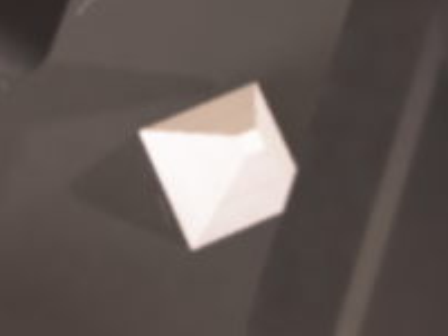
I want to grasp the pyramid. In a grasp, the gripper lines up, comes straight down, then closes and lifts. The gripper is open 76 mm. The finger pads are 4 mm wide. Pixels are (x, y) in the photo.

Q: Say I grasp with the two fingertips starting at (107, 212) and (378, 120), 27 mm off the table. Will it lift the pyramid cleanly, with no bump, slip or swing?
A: Yes.
